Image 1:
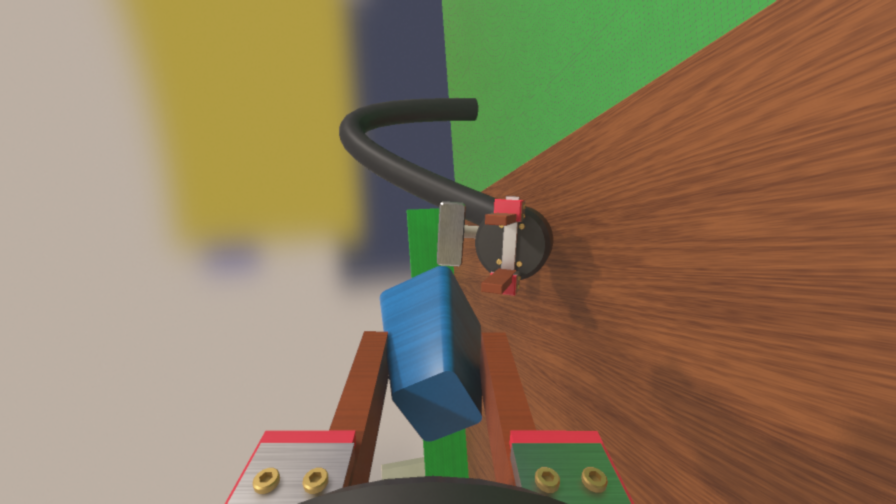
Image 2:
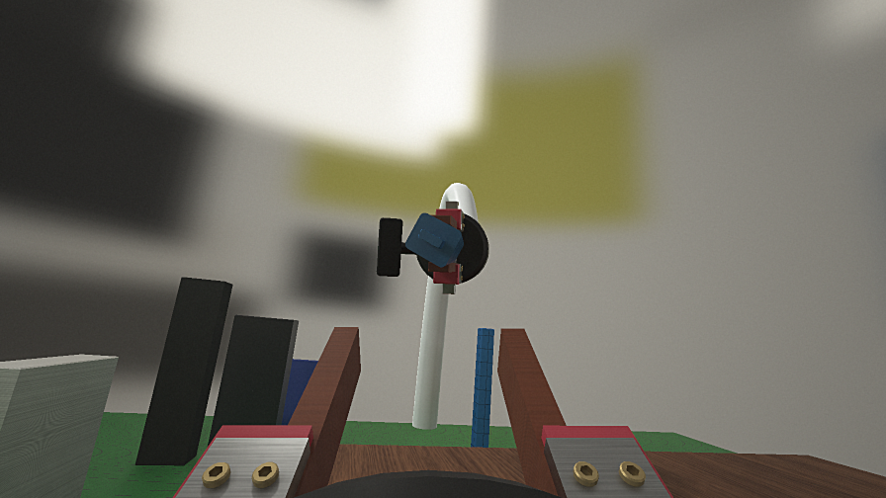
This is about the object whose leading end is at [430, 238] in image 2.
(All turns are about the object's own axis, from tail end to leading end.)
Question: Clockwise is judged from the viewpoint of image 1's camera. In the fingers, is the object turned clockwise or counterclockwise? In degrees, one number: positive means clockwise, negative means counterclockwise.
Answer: -27
